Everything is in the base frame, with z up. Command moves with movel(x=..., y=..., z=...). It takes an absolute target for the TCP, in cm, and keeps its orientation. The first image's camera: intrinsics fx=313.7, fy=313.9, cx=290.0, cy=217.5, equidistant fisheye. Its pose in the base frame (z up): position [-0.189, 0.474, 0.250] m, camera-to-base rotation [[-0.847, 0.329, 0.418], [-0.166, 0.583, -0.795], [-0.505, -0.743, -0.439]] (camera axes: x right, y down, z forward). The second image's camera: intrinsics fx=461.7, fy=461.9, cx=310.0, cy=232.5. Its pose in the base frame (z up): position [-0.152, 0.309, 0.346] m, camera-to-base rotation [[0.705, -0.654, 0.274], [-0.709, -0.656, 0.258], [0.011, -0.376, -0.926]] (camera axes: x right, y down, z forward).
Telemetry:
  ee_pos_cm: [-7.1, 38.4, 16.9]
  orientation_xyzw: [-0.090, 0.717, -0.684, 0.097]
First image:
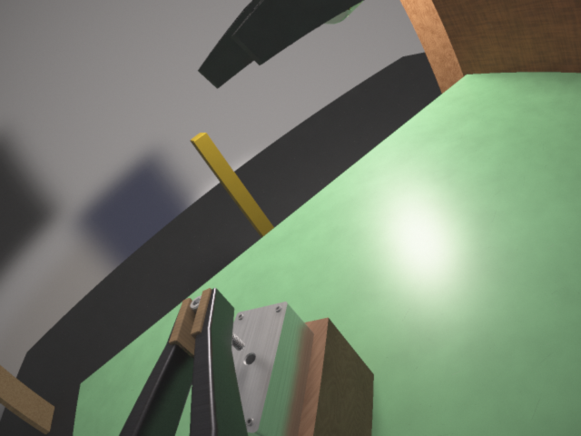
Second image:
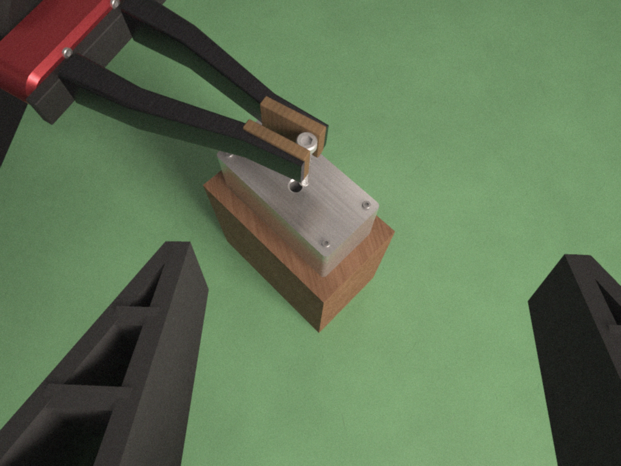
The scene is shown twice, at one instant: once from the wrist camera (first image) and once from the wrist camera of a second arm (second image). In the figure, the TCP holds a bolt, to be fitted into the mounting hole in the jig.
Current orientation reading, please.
[-0.090, 0.717, -0.684, 0.097]
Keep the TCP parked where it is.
movel(x=-7.1, y=38.4, z=16.9)
